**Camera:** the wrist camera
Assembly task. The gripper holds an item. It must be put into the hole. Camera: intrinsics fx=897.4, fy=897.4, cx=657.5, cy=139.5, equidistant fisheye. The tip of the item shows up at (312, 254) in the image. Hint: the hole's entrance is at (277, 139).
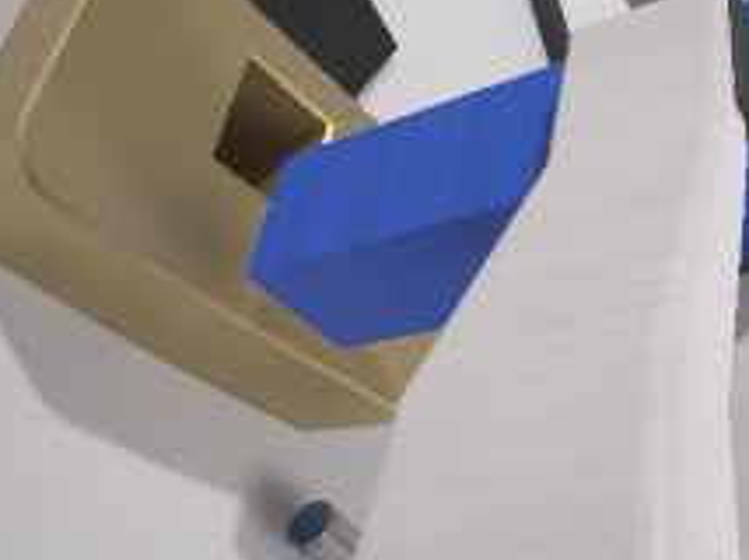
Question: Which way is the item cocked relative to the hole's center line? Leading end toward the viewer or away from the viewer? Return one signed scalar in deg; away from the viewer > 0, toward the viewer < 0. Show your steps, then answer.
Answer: Leading end at (312, 254)
30 mm back along its center line: (444, 217)
If it were straight, that would be at (441, 221)
The difference has a component of 3.8 px away from the viewer
At about 3.5 px/mm, that's 3.8 / 3.5 = 1.1 mm
Its back end leans asin(1.1 / 30) = 2° that way, so its leading end points toward the viewer
Final answer: -2

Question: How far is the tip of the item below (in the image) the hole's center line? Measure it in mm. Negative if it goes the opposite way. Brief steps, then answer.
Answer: Leading end at (312, 254), hole at (277, 139)
Gap along the axis ≈ 16.1 mm
Pushed straight in, it lands at (255, 269)
Its miss has a component of 116.6 px toward the bottom of the picture
Scale that way ≈ 5.05 px/mm
Offset = 116.6 / 5.05 = 23.1 mm
Final answer: 23.1

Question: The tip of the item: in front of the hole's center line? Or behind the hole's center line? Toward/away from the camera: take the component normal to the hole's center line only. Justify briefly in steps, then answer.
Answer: Leading end at (312, 254), hole at (277, 139)
Gap along the axis ≈ 16.1 mm
Pushed straight in, it lands at (255, 269)
Its miss has a component of 59.9 px toward the viewer
Scale that way ≈ 3.48 px/mm
Offset = 59.9 / 3.48 = 17.2 mm
Final answer: In front

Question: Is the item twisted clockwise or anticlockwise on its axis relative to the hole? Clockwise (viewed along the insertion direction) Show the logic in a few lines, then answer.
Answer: Across its leading end, its midline runs from (295, 314) to (328, 199)
Matched to the hole, that would run from (299, 317) to (325, 196)
So it's rolled about 5° clockwise
Final answer: Clockwise
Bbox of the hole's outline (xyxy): [216, 55, 331, 223]
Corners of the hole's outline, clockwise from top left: (252, 55), (331, 124), (304, 223), (216, 156)
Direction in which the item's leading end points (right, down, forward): [-0.91, 0.26, 0.31]
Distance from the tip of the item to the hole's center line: 28.8 mm
